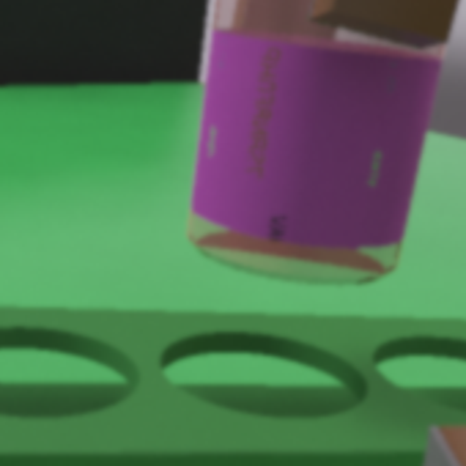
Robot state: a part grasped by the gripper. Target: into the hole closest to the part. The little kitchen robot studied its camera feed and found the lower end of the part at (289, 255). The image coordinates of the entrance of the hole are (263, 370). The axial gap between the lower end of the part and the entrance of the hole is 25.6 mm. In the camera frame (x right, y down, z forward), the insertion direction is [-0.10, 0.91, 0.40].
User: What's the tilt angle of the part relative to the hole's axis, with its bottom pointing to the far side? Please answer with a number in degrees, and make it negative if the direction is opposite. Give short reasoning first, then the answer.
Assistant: If it were straight, the part would be seen about 74° from end-on
It's seen about 76° from end-on
Its top leans 76 - 74 = 2° to the far side, so its bottom points to the near side
Answer: -2
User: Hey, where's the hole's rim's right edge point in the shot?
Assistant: (367, 387)
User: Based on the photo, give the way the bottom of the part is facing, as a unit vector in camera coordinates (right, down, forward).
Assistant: [-0.11, 0.92, 0.38]
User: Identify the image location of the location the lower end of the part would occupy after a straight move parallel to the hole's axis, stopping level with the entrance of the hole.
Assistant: (270, 372)
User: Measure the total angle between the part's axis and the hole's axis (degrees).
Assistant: 1°
